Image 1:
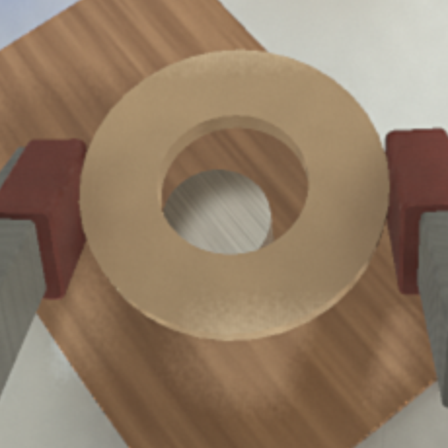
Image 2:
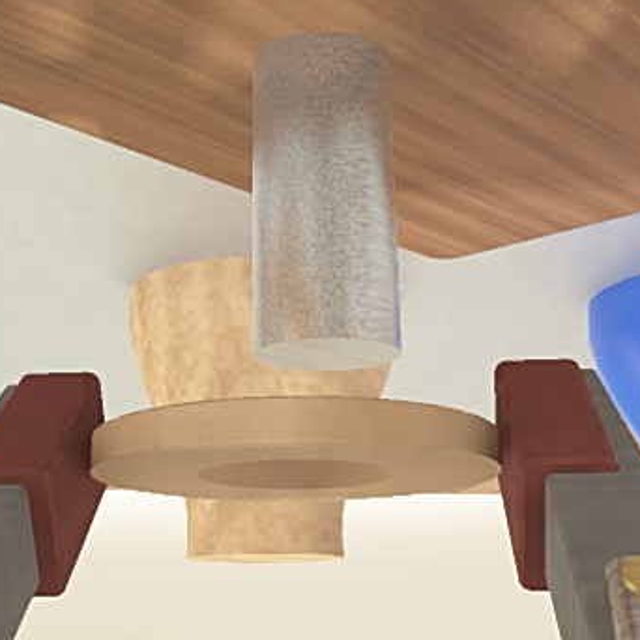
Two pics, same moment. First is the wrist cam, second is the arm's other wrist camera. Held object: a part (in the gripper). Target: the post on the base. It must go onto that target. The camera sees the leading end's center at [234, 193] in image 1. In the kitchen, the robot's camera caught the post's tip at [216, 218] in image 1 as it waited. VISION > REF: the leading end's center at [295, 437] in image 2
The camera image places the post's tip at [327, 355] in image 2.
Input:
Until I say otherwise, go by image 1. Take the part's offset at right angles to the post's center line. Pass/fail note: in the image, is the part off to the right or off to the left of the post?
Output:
Off to the right
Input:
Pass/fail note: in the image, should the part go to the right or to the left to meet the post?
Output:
To the left
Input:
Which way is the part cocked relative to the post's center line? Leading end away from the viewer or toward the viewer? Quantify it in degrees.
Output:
Away, 1.4°
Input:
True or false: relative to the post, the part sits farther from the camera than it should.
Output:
False
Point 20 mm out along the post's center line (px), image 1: [201, 159]
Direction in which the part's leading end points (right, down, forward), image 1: [0.09, 0.57, 0.81]
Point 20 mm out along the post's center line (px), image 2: [331, 542]
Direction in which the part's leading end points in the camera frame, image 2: [-0.01, -0.93, 0.37]
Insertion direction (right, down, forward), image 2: [-0.01, -0.94, 0.35]
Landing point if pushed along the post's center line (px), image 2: [294, 356]
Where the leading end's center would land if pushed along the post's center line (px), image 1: [239, 217]
